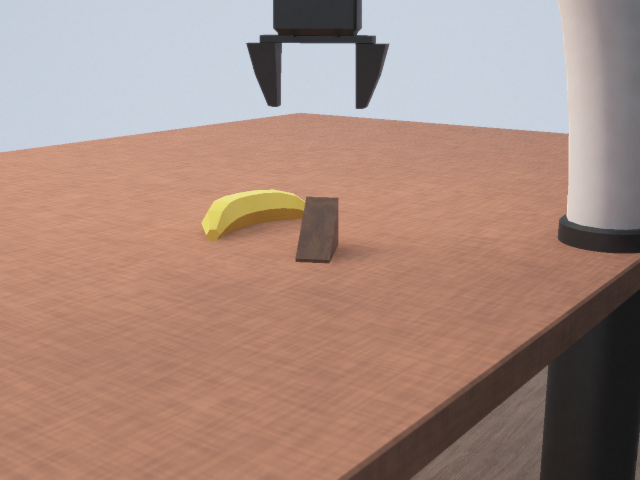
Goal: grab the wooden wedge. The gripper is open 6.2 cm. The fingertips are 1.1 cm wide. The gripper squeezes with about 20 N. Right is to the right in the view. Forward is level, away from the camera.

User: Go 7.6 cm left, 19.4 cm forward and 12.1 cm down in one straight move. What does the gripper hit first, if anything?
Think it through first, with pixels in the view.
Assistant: Path of the gripper's tip: [317, 107] to [244, 207]
Height above the table: 13.2 cm to 1.1 cm
After 22.1 cm, a finger hits the banana at [279, 200].
Answer: The banana
